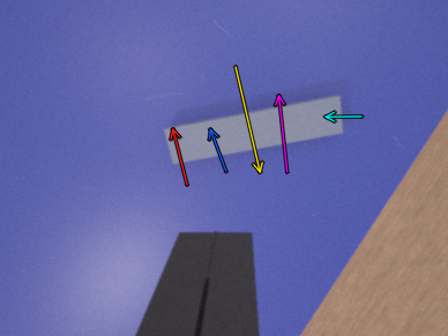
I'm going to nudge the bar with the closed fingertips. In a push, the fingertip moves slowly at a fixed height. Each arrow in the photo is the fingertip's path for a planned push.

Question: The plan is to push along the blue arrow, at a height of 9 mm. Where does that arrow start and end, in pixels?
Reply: From (226, 171) to (210, 129)

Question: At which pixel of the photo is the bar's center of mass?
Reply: (253, 129)

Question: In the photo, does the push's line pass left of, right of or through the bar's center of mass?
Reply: Left of it

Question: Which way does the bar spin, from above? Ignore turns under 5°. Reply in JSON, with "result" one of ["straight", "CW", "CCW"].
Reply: {"result": "CW"}
